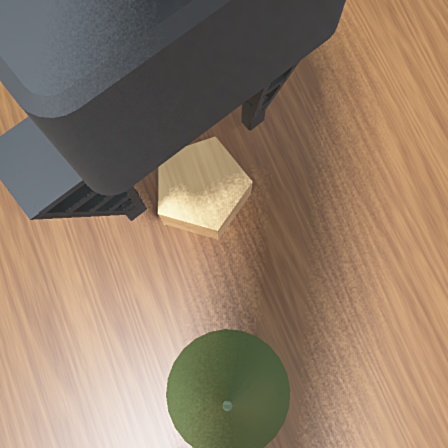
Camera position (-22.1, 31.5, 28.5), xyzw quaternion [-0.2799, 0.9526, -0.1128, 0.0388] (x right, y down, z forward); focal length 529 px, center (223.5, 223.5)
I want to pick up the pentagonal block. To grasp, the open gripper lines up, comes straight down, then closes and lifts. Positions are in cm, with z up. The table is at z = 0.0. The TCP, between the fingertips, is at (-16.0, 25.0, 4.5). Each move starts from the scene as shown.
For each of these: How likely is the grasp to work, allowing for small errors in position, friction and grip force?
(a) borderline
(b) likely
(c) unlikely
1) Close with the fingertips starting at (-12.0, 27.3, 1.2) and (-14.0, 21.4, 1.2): c
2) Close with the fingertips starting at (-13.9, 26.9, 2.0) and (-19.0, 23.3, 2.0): a
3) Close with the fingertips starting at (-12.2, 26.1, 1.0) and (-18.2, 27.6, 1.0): c
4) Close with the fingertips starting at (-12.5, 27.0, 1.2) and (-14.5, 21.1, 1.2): c
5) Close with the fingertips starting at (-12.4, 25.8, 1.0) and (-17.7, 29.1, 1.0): c
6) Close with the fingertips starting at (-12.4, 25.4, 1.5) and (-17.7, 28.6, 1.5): c
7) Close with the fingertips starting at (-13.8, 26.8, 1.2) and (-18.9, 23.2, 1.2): b
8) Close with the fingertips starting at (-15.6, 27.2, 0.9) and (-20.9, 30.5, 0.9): c
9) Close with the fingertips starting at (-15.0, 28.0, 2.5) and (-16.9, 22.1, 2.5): c
